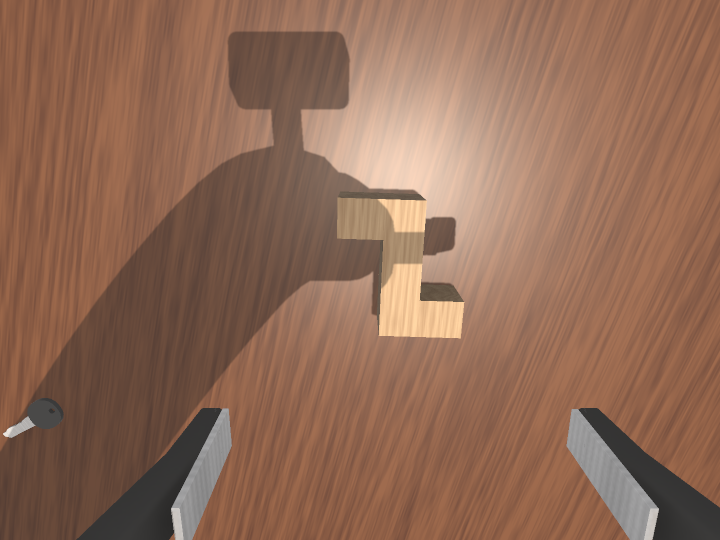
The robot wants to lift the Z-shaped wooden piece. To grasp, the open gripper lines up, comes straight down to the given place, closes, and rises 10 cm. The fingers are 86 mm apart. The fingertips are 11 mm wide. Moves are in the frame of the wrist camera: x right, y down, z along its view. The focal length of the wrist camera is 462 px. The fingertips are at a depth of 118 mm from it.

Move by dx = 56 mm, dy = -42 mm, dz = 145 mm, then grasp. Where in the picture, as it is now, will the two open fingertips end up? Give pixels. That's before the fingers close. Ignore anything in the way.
(400, 266) and (551, 266)

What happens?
A finger hits the Z-shaped wooden piece on the way in.

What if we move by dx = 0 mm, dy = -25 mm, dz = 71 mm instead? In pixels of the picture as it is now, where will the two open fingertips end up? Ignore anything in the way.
(279, 306) and (489, 306)

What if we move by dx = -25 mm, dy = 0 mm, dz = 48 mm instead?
(199, 381) and (438, 381)

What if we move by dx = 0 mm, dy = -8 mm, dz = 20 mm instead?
(249, 378) and (538, 378)

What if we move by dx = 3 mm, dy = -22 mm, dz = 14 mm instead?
(255, 332) and (557, 332)

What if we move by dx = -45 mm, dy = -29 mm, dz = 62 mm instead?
(160, 297) and (381, 297)

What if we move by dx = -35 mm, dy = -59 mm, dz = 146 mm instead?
(240, 236) and (390, 237)

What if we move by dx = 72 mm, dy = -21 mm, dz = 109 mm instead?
(439, 309) and (614, 309)
